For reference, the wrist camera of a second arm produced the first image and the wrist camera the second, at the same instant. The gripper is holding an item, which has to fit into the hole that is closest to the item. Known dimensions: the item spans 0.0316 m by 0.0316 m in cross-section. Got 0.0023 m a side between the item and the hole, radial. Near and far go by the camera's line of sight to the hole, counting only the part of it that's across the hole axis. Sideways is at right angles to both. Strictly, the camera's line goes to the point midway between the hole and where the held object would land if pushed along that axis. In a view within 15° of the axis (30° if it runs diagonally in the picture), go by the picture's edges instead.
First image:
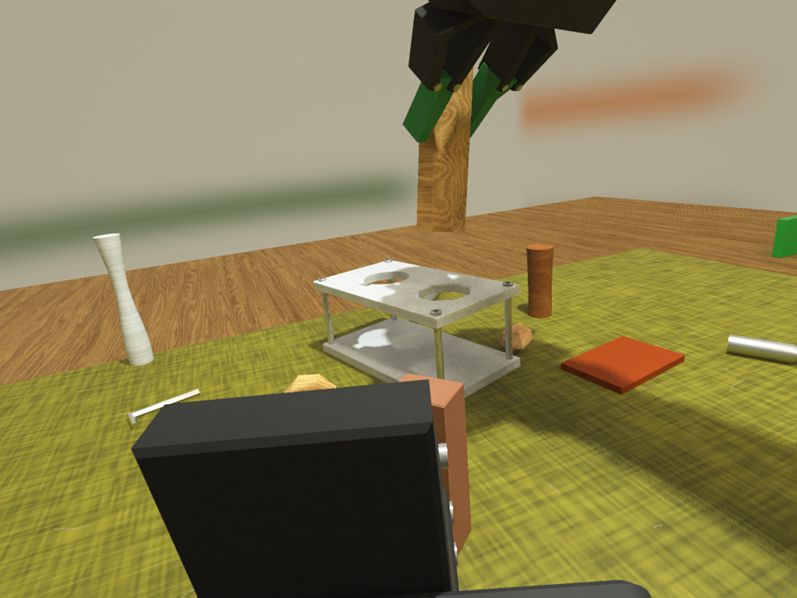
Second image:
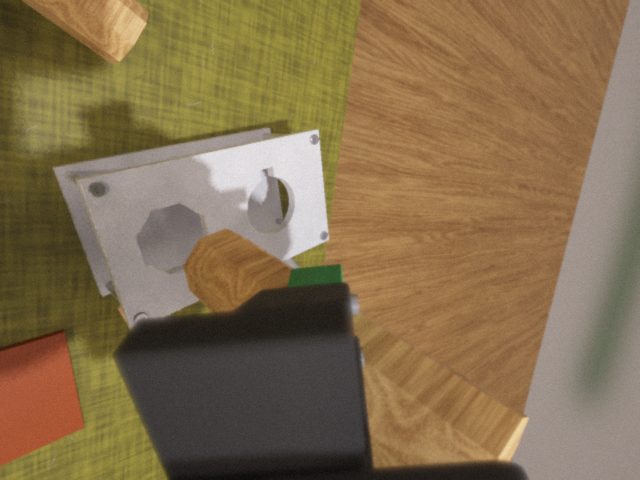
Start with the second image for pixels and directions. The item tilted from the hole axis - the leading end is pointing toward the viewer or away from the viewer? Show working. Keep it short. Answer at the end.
If it were straight, the item would be seen about 33° from end-on
It's seen about 40° from end-on
Its back end leans 40 - 33 = 7° away from the viewer, so its leading end points toward the viewer
Answer: Toward
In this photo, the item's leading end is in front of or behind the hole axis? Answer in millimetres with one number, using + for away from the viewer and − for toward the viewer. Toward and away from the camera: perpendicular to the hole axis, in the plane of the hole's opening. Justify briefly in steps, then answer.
The second image: leading end at [219, 263], hole at [176, 239]
The first image: leading end at [440, 229], hole at [443, 291]
Let g be the gap along the axis, d the offset away from the second image's camera, and s the offset downward in the second image
s ≈ 0.1 mm
In the second image it looks 21.1 mm out along the axis: 0.45 g + 0.89 d = 21.1
In the first image it looks 40.8 mm out along the axis: 0.95 g + 0.3 d - 0.02 s = 40.8
Solving: g = 42.2 mm, d = 2.4 mm
Answer: 2.4
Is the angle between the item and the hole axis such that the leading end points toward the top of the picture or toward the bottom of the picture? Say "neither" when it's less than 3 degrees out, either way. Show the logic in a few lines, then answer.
Leading end at [219, 263]
50 mm back along its center line: [288, 317]
If it were straight, that would be at [287, 301]
The difference has a component of 13.6 px toward the bottom of the picture
At about 2.8 px/mm, that's 13.6 / 2.8 = 4.9 mm
Its back end leans asin(4.9 / 50) = 6° that way, so its leading end points toward the top of the picture
Answer: Up
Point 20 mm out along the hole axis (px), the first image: [442, 263]
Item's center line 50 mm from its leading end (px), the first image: [443, 151]
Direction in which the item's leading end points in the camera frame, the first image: [-0.02, 0.97, 0.22]
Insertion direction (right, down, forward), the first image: [0.09, 0.95, 0.31]
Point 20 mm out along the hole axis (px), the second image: [193, 248]
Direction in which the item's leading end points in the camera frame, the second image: [-0.69, -0.35, 0.63]
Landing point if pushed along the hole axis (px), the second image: [180, 242]
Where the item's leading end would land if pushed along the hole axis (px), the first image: [444, 290]
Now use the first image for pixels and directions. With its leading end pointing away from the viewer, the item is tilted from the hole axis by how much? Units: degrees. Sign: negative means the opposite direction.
-6
